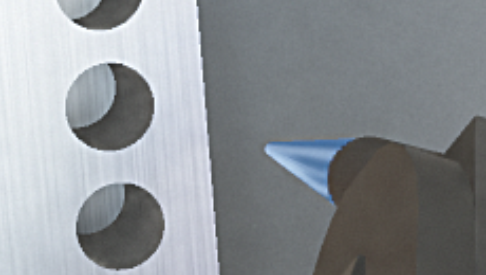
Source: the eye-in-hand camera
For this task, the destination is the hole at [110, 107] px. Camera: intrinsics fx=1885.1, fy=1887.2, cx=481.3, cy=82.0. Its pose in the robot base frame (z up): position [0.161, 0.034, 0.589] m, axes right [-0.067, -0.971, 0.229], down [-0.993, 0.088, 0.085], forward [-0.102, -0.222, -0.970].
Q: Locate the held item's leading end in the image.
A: x=272, y=149
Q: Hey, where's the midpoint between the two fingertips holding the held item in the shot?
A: x=481, y=207
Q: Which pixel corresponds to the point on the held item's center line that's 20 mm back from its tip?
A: x=341, y=170
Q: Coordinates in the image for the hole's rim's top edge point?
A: x=109, y=62
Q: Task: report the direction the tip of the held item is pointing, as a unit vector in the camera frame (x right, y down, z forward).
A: [-0.39, -0.06, 0.92]
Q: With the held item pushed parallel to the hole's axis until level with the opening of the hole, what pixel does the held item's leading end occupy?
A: x=217, y=124
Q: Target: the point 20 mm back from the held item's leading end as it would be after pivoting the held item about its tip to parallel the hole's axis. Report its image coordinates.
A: x=328, y=174
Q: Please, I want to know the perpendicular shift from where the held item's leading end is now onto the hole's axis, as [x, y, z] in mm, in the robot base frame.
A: [3.0, 11.1, 1.3]
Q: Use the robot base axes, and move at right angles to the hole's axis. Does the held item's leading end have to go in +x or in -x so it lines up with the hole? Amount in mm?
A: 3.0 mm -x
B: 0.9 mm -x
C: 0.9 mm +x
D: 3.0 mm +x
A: D
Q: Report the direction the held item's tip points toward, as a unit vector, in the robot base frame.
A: [-0.01, 0.17, -0.98]
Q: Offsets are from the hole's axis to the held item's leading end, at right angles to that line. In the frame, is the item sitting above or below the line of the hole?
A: Below
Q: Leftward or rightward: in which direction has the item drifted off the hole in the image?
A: Rightward
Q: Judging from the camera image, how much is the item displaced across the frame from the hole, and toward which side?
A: 11.3 mm toward the right
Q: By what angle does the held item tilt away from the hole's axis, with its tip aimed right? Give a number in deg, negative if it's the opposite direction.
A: -3
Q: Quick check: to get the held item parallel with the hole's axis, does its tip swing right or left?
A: Right
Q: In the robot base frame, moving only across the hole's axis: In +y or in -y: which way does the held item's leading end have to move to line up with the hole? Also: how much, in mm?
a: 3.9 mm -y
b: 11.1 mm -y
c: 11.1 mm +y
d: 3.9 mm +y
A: c
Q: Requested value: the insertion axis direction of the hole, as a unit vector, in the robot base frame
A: [0.00, 0.12, -0.99]
